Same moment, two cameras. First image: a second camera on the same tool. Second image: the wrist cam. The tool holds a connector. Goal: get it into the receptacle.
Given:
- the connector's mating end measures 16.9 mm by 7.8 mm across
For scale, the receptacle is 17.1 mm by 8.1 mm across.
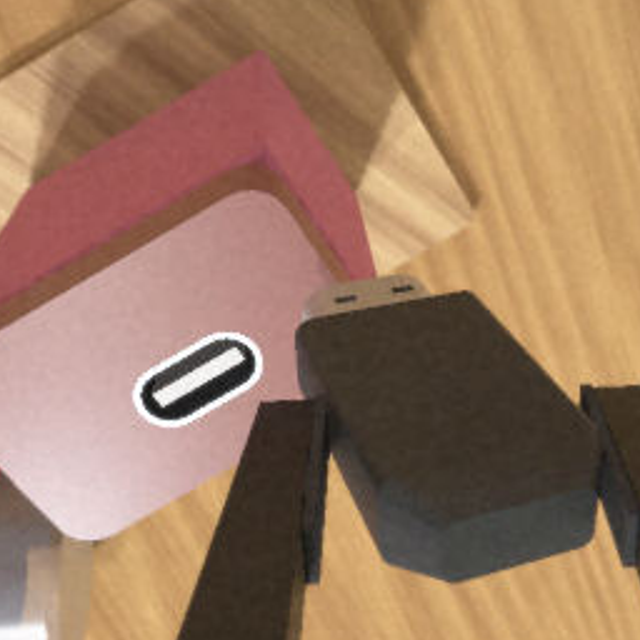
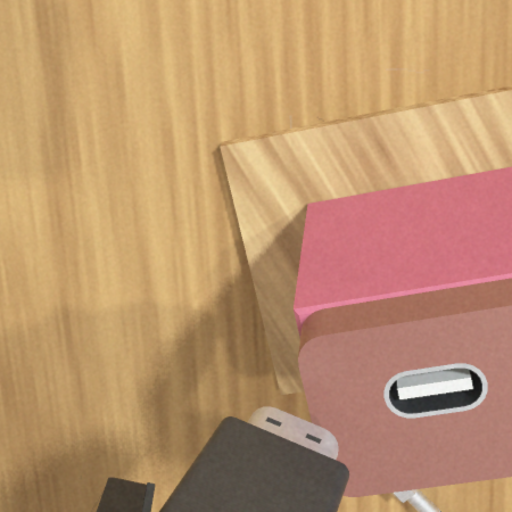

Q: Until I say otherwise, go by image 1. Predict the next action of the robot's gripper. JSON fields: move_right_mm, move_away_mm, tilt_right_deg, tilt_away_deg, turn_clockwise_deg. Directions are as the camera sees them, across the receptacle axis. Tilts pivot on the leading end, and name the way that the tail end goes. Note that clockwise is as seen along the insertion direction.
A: {"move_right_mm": -22.4, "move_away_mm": 13.7, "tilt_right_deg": -12, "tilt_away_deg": -1, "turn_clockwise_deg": -28}
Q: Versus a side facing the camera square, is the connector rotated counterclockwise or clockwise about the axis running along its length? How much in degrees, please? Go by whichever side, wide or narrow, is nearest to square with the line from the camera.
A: 28° clockwise
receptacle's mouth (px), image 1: [198, 380]
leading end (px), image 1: [364, 305]
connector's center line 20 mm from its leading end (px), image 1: [417, 382]
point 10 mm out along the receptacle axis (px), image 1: [194, 419]
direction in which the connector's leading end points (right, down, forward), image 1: [-0.37, -0.40, 0.84]
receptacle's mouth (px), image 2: [435, 390]
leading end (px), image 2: [293, 435]
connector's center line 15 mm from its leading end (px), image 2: [271, 480]
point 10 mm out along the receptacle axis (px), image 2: [440, 421]
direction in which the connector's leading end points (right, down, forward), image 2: [0.27, -0.20, 0.94]
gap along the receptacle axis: 7.1 mm
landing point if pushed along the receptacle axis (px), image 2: [296, 413]
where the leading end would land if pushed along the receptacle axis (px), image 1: [359, 282]
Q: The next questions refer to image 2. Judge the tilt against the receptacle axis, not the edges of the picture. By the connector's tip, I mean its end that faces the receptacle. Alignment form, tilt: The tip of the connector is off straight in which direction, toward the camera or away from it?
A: The tip is off straight by 5° away from the camera.
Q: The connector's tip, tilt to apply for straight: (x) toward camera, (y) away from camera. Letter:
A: x
